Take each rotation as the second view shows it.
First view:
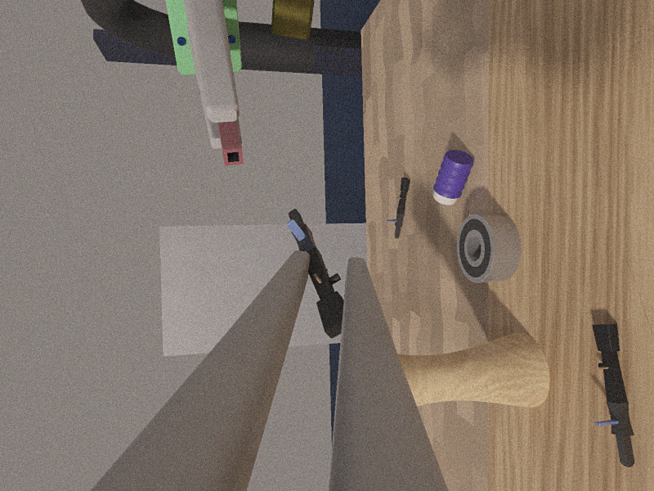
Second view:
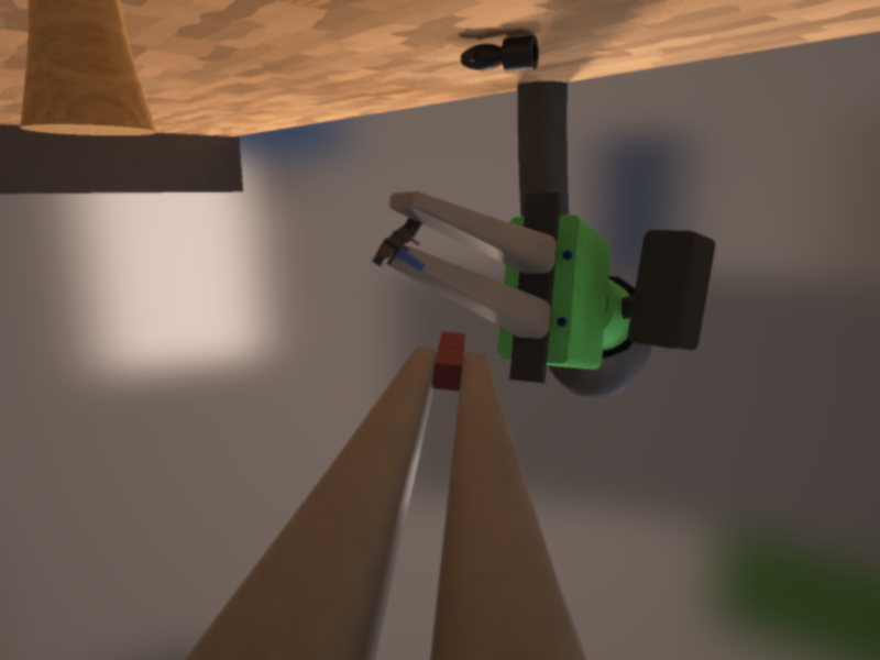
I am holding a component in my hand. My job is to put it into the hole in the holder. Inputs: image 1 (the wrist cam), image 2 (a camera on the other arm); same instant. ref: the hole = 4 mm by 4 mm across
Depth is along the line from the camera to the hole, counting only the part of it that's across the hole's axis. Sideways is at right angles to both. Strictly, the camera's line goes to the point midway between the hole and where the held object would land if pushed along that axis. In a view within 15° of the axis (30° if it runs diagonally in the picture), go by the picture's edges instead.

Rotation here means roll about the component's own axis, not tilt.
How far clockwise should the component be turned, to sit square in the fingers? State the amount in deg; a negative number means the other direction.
-30
